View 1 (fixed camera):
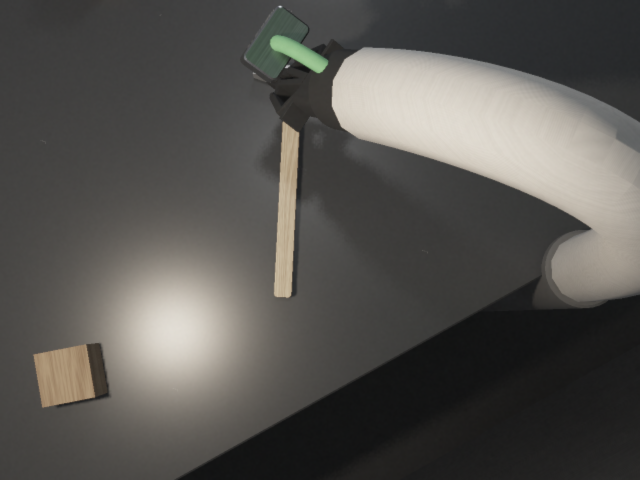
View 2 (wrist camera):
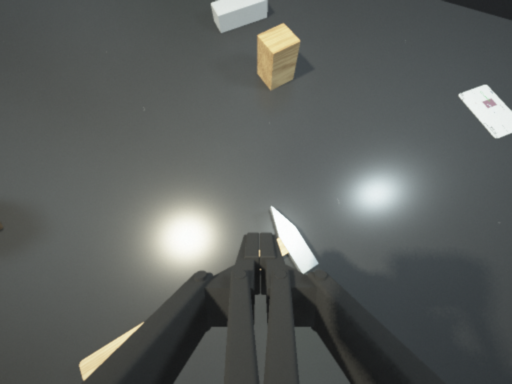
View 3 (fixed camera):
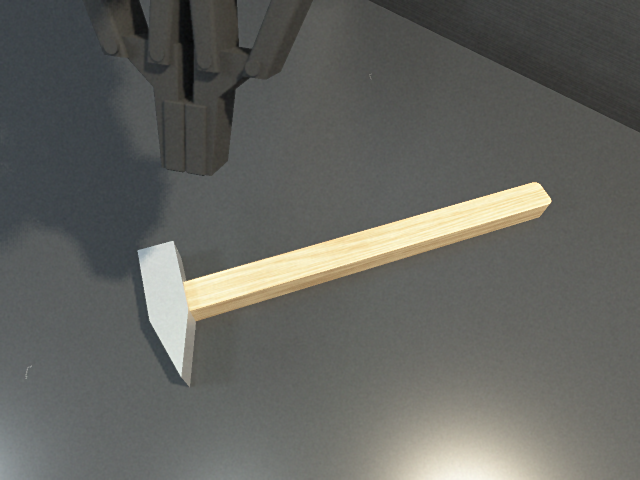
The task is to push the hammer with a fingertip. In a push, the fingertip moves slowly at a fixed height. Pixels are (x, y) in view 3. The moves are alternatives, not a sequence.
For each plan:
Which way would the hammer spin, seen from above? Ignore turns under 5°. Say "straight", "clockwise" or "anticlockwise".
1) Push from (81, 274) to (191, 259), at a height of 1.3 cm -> clockwise
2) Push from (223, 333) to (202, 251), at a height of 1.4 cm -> anticlockwise
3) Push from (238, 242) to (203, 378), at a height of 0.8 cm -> clockwise
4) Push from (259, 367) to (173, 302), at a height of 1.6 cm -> clockwise
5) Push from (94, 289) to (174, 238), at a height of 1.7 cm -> clockwise
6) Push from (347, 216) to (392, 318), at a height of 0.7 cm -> clockwise
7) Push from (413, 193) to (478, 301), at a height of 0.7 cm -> clockwise
